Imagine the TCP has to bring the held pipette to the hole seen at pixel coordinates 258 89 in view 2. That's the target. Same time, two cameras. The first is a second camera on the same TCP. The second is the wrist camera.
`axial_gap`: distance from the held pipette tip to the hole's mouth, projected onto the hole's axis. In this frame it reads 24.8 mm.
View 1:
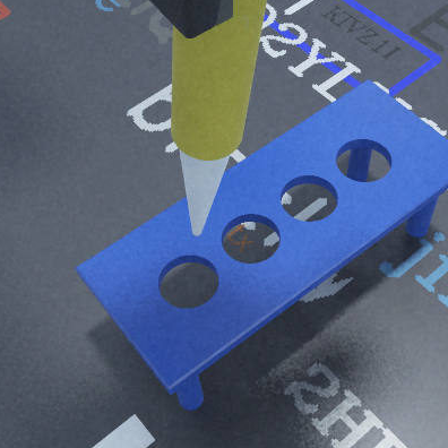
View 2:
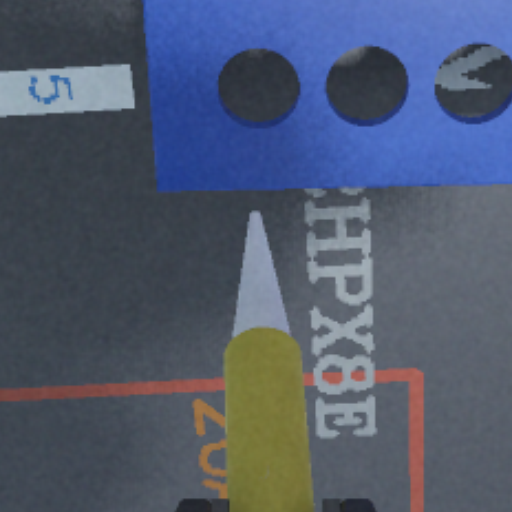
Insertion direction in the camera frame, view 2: [0.00, -0.53, 0.85]
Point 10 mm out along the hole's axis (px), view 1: (182, 252)
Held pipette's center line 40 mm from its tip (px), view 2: (267, 448)
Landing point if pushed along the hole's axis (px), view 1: (210, 308)
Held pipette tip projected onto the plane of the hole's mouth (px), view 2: (257, 139)
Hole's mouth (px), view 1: (188, 281)
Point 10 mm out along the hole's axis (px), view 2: (257, 116)
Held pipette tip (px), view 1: (196, 231)
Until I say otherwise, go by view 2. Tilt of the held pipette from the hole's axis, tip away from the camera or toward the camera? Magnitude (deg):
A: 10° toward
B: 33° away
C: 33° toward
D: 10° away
A
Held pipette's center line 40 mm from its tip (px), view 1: (215, 48)
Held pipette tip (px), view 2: (255, 215)
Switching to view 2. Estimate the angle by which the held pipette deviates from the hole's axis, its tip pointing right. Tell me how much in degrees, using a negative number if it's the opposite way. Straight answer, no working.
-3
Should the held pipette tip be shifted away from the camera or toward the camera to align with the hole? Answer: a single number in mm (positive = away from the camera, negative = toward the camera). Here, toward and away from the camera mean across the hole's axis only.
-7
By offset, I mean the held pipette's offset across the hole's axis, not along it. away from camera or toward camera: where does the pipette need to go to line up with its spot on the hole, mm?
toward camera, 7 mm
